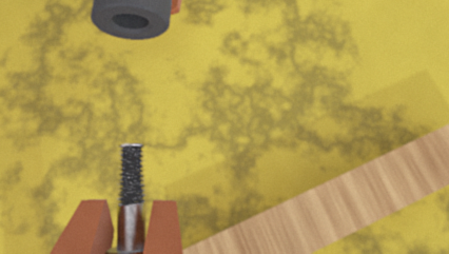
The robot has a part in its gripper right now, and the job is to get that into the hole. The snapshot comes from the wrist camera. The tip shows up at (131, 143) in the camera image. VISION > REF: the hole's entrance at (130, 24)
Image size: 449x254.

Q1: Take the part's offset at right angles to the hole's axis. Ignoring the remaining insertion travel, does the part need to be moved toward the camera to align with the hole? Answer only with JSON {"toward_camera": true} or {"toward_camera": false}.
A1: {"toward_camera": true}
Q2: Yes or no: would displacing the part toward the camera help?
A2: Yes
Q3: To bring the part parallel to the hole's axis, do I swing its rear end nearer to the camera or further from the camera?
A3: nearer
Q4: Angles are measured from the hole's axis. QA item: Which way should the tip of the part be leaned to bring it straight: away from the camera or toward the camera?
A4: The tip should be leaned 13.5° away from the camera.
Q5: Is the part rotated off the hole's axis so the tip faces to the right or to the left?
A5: left
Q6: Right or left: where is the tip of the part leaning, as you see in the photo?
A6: left
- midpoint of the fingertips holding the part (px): (133, 214)
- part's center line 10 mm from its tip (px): (131, 204)
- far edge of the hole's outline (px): (129, 32)
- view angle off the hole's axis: 63.3°
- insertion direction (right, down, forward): [0.01, -0.87, 0.50]
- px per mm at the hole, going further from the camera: 2.7
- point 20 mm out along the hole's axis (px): (114, 146)
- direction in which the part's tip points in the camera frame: [-0.05, -0.96, 0.26]
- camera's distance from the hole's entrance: 8.9 cm
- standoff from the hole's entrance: 15.3 mm
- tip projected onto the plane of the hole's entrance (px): (141, 63)
